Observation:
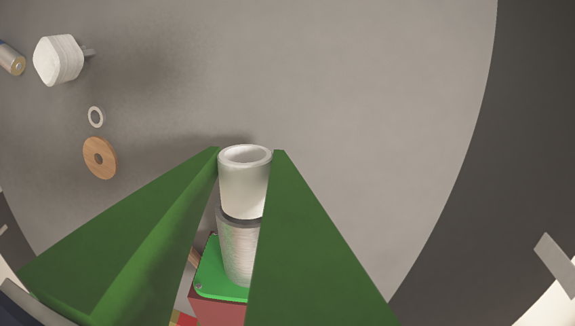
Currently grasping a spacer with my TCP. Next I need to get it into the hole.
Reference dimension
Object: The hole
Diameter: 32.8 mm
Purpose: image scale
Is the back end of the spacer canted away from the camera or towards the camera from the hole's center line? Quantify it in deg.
Away, 1°
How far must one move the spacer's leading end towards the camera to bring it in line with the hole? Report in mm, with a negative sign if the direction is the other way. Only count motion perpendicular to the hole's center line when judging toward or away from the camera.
-1.3
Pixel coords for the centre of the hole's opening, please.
(247, 206)
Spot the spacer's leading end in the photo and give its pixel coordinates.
(246, 203)
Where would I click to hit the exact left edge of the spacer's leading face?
(221, 204)
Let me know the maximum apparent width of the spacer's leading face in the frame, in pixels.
50 px
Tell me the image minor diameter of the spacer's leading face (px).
29 px
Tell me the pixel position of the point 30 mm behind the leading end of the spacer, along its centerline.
(245, 155)
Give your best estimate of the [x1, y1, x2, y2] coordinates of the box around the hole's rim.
[219, 191, 275, 225]
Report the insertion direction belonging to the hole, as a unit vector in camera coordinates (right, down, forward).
[-0.06, 0.89, 0.45]
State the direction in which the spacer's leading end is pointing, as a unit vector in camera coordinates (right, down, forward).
[-0.05, 0.90, 0.43]
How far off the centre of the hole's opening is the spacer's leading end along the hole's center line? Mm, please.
3.1 mm
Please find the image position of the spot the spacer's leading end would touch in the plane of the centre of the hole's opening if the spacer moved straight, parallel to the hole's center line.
(247, 207)
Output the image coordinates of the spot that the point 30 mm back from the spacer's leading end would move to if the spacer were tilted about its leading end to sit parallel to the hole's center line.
(245, 155)
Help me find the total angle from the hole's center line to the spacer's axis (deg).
1°
